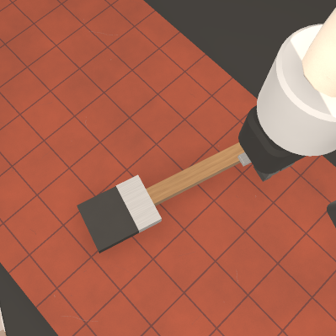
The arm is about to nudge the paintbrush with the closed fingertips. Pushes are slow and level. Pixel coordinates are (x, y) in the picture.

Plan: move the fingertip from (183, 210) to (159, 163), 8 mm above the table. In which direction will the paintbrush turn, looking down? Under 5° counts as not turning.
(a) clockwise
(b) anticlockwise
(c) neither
b
